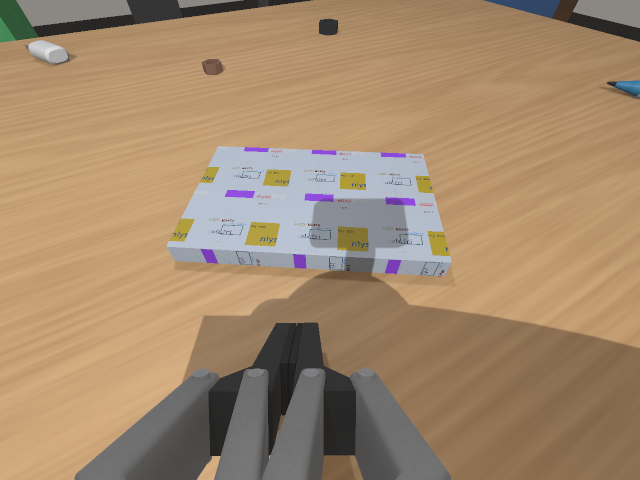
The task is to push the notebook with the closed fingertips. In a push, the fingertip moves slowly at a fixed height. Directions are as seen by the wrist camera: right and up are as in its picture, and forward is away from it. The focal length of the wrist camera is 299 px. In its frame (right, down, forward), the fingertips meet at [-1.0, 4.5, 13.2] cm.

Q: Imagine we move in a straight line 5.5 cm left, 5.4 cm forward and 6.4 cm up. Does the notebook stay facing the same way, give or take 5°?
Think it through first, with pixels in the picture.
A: The push goes from [297, 342] to [214, 210].
In the picture, it goes mostly up.
The center of mass is at [313, 201].
The push's line passes left of the center of mass.
Pushing up, left of the center of mass, turns it clockwise.
Answer: No.

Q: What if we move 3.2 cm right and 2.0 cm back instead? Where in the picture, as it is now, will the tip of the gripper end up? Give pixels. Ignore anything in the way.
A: [378, 361]

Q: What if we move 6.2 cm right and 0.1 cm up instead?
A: [438, 340]
